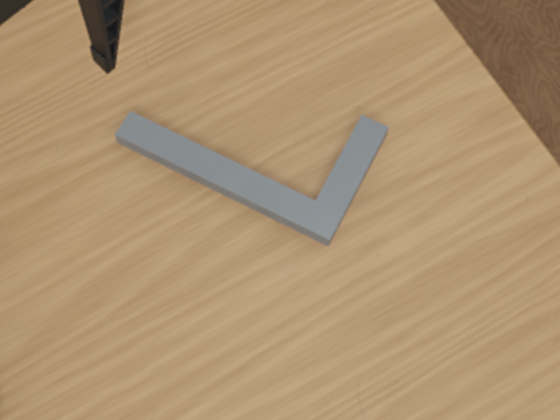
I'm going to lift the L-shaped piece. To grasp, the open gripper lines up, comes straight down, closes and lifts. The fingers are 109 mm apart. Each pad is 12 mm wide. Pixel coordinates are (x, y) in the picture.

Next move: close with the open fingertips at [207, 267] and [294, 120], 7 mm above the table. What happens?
It's held firmly, and lifts cleanly.
